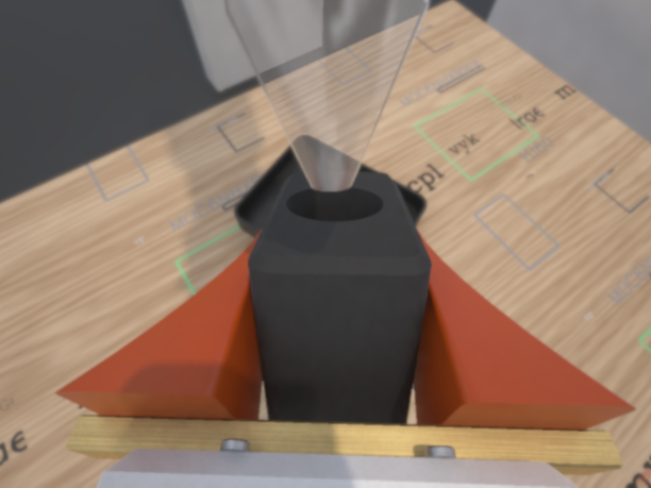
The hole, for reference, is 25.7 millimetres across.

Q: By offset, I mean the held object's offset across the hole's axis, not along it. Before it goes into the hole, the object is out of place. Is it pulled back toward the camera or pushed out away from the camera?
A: Pulled back
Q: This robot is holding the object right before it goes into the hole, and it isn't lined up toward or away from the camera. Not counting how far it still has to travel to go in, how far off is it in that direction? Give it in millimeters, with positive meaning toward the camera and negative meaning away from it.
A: +36.2 mm
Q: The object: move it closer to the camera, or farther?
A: Farther
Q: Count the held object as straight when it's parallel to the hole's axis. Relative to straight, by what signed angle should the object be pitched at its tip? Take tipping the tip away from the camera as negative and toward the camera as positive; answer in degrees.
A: -2°
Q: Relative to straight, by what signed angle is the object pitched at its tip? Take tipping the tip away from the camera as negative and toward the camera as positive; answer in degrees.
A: +2°
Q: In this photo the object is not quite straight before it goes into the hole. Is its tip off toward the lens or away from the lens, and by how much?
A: Toward the lens, 2°
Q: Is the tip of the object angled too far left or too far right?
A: Too far right
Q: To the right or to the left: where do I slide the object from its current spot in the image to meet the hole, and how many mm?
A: To the right, 0.6 mm
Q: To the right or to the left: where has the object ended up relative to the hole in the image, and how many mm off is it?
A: To the left, 0.6 mm
